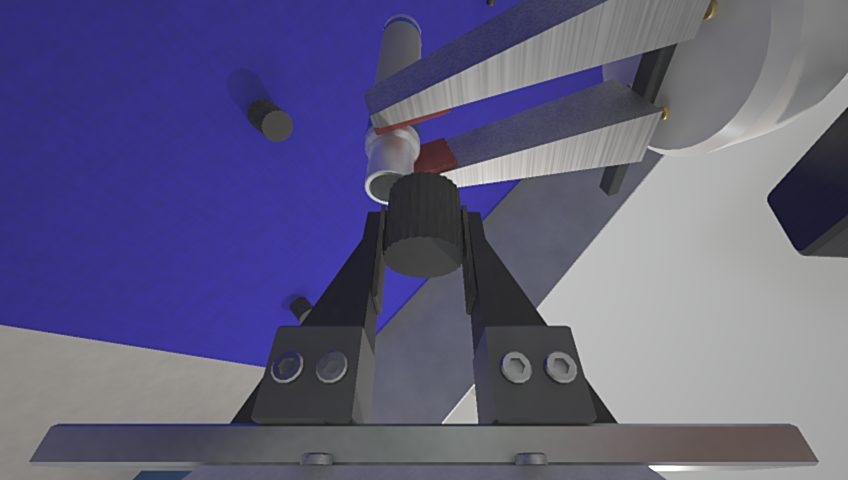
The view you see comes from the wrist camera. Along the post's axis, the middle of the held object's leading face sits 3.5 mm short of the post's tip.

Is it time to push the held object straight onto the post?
No. Shift the held object 11.2 mm left and 0.9 mm away from the camera. Then push it straight on.
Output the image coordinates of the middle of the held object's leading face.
[424, 197]
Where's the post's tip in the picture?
[388, 189]
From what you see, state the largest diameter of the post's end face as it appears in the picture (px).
48
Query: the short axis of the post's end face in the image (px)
34
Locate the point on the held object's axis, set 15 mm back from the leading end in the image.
[423, 237]
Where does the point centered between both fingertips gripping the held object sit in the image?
[423, 216]
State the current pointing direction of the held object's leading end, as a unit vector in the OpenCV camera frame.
[0.01, -0.83, 0.56]
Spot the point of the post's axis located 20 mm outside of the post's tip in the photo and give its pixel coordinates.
[384, 241]
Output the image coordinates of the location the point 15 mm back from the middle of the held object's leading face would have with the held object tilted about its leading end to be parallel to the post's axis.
[424, 236]
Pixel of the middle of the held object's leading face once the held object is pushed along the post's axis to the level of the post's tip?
[424, 189]
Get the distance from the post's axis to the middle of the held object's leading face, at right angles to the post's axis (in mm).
11.2
